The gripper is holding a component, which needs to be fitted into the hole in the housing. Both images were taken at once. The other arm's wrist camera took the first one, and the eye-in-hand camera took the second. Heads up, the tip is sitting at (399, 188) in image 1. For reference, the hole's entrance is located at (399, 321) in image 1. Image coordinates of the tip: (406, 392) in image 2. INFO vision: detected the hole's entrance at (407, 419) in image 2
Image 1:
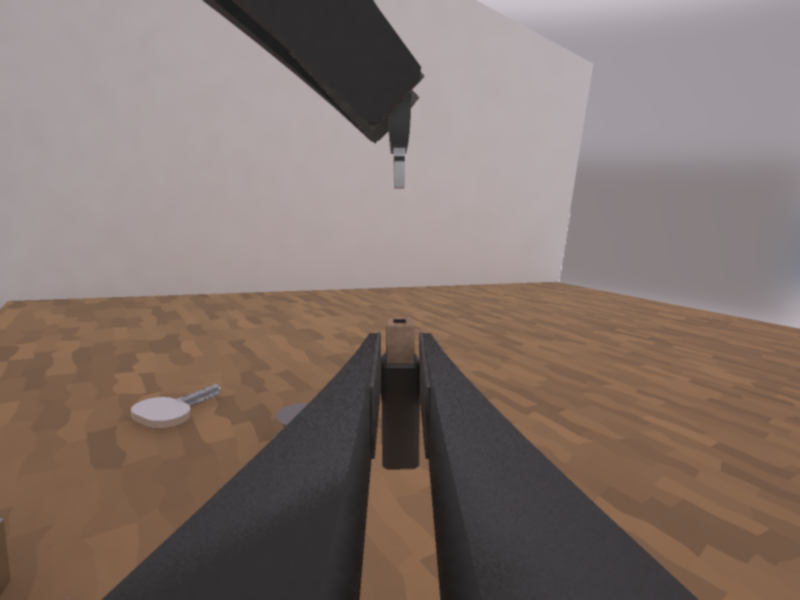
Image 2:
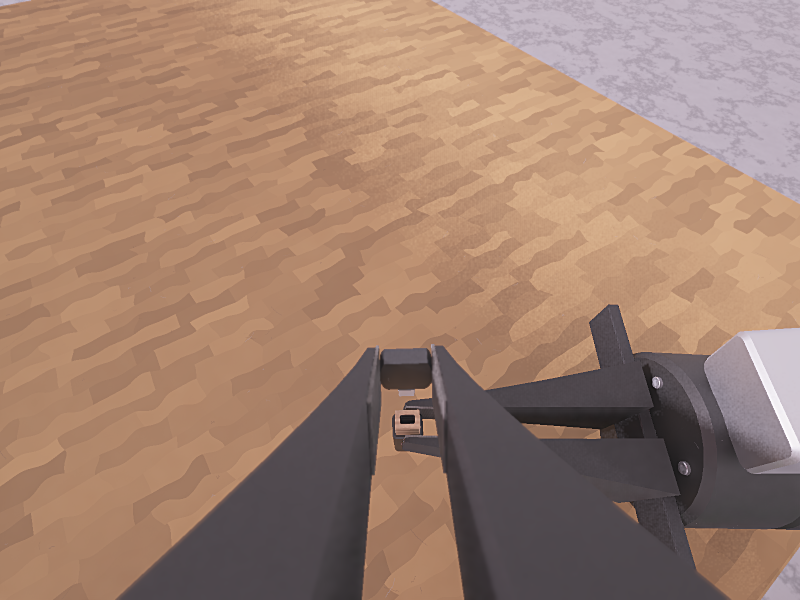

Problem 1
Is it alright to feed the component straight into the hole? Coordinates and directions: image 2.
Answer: Yes. It's lined up and straight, so push it straight in.
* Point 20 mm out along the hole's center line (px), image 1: (399, 248)
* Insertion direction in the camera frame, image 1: [0.00, 0.99, 0.16]
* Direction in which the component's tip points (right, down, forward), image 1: [0.00, 0.99, 0.16]
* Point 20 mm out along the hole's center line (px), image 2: (406, 405)
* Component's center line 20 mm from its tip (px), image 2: (405, 370)
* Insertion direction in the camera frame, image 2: [0.02, 0.50, 0.87]
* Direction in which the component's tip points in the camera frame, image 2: [0.02, 0.50, 0.87]
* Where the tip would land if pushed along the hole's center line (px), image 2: (407, 419)
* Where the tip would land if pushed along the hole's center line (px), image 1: (399, 321)

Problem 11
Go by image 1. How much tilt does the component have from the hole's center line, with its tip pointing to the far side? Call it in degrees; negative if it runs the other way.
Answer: 0

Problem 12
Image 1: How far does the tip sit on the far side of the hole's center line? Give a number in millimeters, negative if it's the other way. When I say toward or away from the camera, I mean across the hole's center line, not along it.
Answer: 0.0
